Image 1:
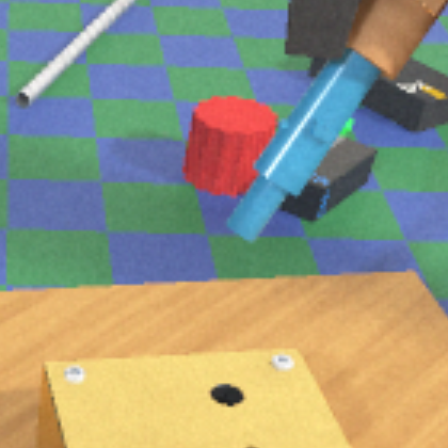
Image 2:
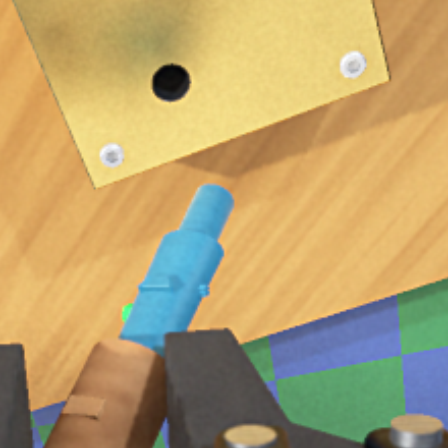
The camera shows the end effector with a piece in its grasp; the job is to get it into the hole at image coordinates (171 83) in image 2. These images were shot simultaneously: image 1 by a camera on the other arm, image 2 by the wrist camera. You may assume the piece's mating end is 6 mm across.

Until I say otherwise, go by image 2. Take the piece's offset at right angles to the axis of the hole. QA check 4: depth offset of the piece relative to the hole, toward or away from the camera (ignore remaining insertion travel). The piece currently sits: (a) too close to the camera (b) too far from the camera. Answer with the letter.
b
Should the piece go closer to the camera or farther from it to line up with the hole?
Closer
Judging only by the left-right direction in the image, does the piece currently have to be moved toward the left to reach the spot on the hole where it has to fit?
Yes
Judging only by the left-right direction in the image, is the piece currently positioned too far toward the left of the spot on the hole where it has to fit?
No
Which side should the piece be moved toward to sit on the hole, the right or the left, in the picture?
left
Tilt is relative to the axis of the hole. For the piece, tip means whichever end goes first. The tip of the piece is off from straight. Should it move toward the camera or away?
away
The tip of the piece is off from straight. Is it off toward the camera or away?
toward
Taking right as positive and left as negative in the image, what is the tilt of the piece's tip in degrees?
28°
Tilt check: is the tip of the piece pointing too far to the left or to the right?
right
